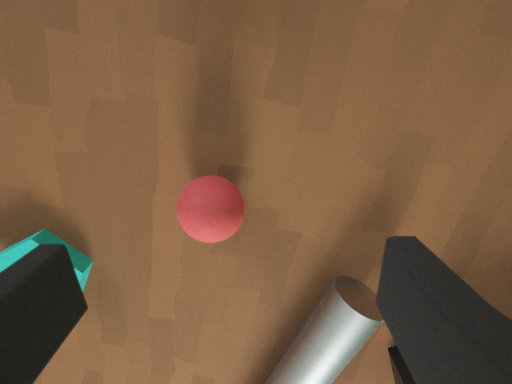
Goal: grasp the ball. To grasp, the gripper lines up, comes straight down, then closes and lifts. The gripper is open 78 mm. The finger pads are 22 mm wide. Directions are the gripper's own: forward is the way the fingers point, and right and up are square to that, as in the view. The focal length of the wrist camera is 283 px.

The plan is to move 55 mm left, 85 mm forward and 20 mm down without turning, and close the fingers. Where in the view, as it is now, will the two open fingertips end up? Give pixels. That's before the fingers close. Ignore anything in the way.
(80, 207) and (217, 204)

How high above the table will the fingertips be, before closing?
22 mm

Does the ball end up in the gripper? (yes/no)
no

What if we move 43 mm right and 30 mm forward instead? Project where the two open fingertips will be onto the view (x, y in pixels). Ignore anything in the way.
(246, 218) and (471, 213)

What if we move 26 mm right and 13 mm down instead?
(183, 314) and (471, 310)

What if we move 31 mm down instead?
(106, 359) and (365, 356)

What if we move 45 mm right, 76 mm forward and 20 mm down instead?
(257, 210) and (406, 207)

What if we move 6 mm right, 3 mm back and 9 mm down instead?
(103, 314) and (405, 310)

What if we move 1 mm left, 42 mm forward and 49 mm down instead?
(158, 301) and (327, 298)

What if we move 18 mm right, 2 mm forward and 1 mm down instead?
(148, 274) and (445, 269)
